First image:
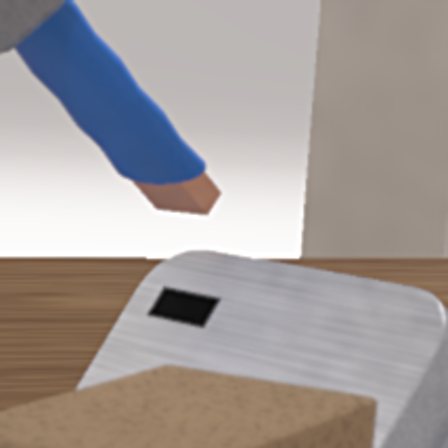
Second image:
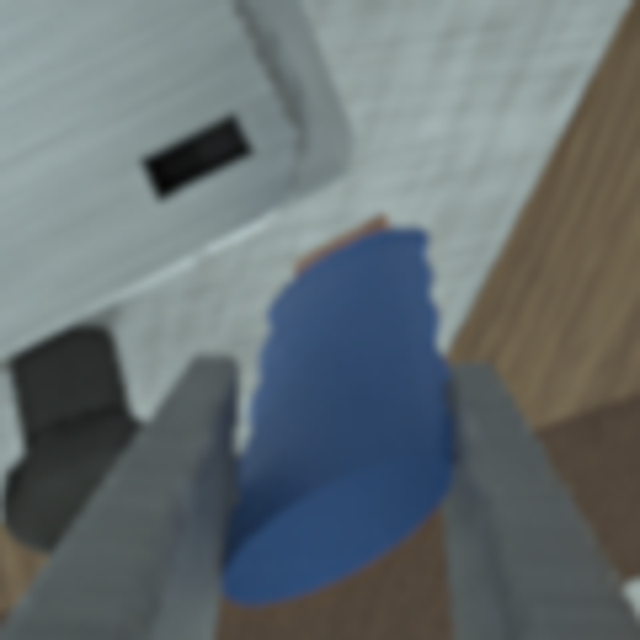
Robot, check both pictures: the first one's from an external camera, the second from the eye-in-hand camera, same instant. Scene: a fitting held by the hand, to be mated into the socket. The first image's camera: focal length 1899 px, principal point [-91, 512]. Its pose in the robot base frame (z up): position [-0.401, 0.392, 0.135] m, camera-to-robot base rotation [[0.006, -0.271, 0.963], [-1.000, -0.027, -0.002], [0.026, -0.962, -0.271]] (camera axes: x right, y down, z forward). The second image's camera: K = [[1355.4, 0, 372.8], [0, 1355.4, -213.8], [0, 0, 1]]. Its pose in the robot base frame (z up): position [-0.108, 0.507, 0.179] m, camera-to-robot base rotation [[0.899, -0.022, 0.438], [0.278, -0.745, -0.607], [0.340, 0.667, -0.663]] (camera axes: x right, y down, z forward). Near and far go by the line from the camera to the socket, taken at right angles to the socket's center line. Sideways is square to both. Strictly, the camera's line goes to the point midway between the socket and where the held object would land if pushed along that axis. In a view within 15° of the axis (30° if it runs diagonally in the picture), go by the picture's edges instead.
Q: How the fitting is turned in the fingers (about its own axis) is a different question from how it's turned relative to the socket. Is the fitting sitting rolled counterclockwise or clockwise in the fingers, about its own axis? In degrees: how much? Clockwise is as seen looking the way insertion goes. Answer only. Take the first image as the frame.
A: Counterclockwise, 30°
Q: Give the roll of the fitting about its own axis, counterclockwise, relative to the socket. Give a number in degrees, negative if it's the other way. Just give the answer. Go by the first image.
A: 2
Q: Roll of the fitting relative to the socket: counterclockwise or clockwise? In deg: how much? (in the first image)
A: Counterclockwise, 2°
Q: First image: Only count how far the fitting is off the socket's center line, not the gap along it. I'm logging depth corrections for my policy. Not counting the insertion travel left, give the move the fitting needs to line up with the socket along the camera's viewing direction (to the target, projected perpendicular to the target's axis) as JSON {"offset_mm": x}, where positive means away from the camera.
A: {"offset_mm": -21.5}
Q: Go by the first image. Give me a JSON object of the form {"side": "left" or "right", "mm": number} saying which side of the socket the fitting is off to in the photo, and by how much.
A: {"side": "right", "mm": 14.2}
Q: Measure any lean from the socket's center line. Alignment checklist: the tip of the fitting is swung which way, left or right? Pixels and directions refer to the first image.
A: left
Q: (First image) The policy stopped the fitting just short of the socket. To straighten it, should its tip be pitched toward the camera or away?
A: Its tip should be pitched away from the camera.
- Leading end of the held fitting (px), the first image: [189, 202]
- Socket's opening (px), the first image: [183, 306]
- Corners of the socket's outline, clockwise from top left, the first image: [163, 286], [221, 298], [203, 328], [146, 315]
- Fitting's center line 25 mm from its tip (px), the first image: [119, 119]
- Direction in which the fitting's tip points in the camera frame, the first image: [0.61, 0.52, 0.59]
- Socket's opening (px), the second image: [196, 157]
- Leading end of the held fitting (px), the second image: [349, 251]
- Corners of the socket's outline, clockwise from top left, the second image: [138, 160], [234, 111], [255, 153], [159, 202]
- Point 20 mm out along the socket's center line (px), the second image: [172, 190]
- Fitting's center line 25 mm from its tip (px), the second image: [346, 315]
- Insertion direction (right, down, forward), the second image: [0.03, 0.05, 1.00]
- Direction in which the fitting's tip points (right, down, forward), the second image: [0.00, 0.02, 1.00]
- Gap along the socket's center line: 0.3 mm
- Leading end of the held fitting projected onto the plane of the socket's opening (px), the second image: [349, 250]
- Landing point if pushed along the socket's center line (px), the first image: [190, 203]
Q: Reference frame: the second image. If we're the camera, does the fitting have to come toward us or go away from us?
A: toward us
